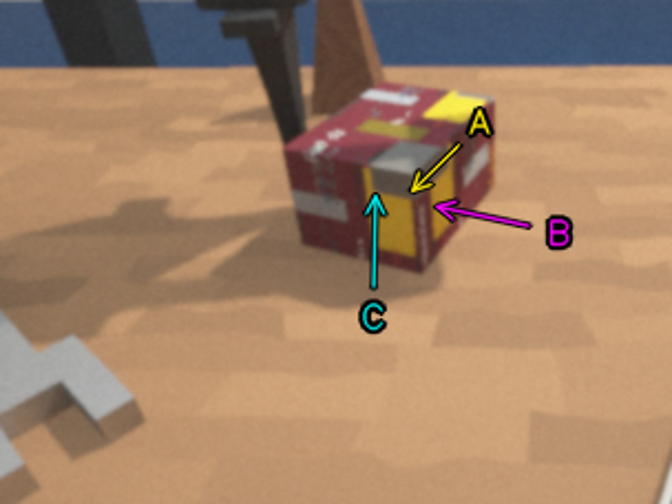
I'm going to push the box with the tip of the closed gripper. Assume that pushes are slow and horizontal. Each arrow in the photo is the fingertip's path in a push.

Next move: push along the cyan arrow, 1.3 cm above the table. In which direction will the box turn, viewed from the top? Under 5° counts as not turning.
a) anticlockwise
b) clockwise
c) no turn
b
